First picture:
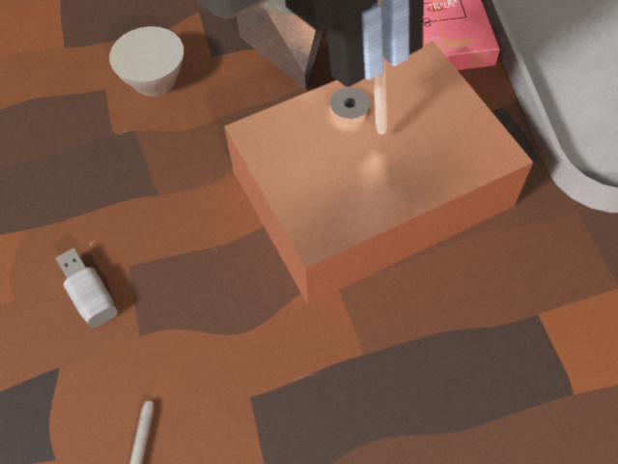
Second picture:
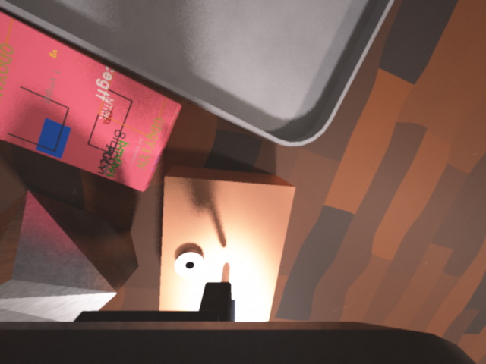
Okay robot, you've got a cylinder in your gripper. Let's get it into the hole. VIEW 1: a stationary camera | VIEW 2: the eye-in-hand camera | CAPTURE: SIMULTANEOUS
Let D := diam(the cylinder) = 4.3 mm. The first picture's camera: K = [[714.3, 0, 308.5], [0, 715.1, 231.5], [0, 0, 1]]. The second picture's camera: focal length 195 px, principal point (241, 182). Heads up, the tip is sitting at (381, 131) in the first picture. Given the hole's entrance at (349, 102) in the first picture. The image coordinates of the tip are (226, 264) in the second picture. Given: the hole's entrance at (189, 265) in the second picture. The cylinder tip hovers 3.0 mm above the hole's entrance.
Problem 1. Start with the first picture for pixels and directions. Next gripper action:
Tilt the cylinder's rear end 6 degrees to the right and 9 degrees nearer to the camera, pivoting on its tip. Move the cylinder 13 mm to the left and 16 mm further from the camera. Then push it straight in.
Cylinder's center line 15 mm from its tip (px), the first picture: (380, 101)
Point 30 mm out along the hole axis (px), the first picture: (352, 48)
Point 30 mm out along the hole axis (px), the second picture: (185, 313)
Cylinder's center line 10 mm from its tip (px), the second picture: (225, 276)
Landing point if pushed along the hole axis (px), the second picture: (226, 260)
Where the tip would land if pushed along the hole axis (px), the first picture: (381, 136)
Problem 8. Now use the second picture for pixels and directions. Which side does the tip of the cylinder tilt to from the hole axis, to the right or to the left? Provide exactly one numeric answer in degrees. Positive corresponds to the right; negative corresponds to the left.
11
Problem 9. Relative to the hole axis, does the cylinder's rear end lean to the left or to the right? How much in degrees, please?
11 degrees left
